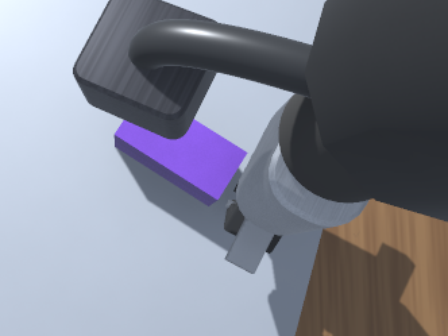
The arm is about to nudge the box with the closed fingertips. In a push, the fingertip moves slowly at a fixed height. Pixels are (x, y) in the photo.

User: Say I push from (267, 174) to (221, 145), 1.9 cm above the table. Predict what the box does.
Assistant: It slides, and turns counterclockwise by about 10° (seen from above).
